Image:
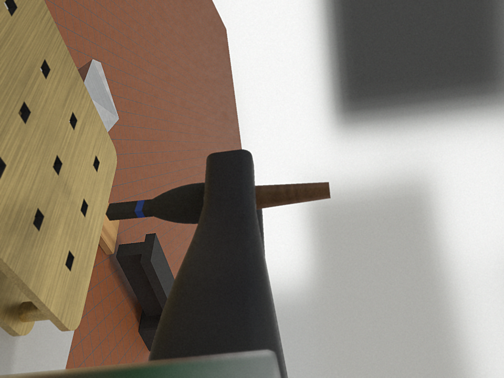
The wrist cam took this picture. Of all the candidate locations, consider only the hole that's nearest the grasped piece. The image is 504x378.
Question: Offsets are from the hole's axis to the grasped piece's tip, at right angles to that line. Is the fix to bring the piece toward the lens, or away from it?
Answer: Away from the lens, 5 mm.
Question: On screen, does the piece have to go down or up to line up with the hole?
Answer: Up
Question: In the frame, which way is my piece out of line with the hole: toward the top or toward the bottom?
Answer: bottom
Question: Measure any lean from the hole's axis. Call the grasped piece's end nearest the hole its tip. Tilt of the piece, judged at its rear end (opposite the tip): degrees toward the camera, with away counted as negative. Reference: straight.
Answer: 5°
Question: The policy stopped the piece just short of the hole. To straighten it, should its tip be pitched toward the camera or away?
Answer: Its tip should be pitched toward the camera.
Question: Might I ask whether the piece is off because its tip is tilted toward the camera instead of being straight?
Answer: No
